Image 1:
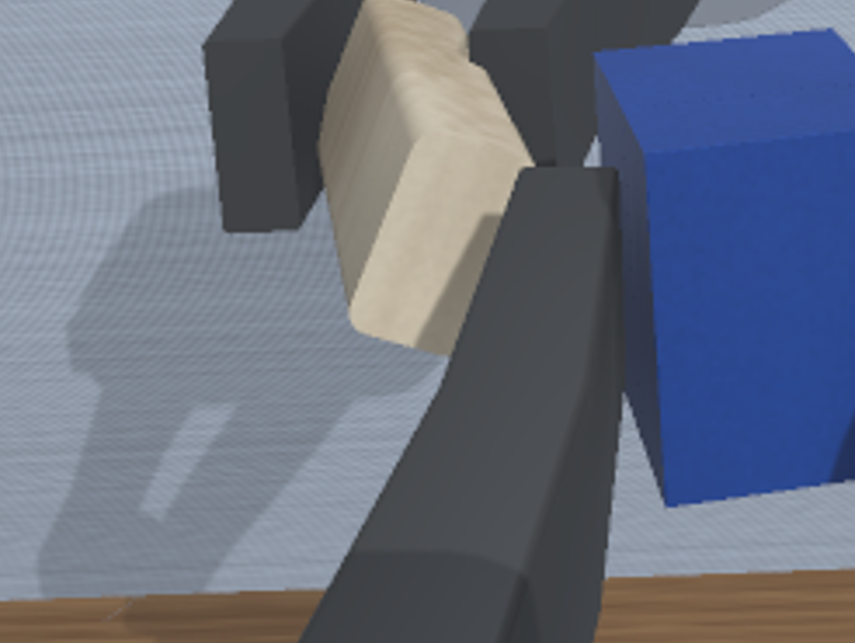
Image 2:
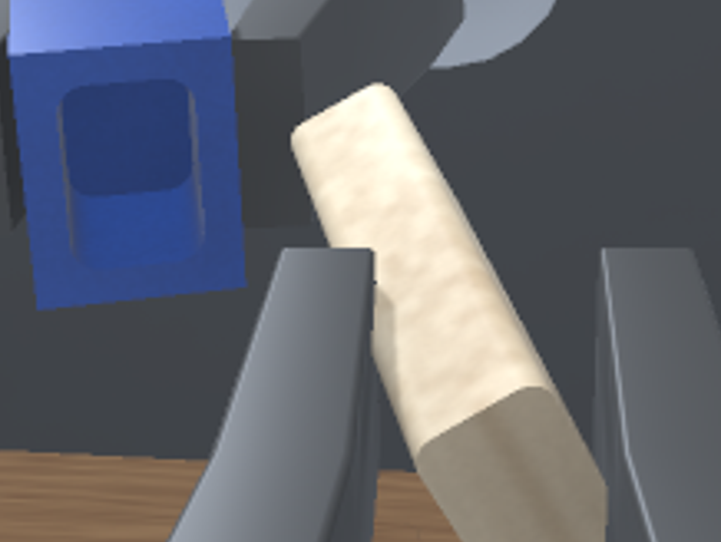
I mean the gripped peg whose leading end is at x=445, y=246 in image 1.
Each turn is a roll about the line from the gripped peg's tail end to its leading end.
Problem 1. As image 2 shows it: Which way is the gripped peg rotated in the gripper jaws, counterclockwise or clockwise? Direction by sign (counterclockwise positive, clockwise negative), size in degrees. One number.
25.5
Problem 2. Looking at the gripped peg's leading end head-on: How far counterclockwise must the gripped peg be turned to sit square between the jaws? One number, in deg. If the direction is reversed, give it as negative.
25.5
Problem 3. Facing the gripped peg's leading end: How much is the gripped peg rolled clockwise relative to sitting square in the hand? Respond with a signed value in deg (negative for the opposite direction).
25.5
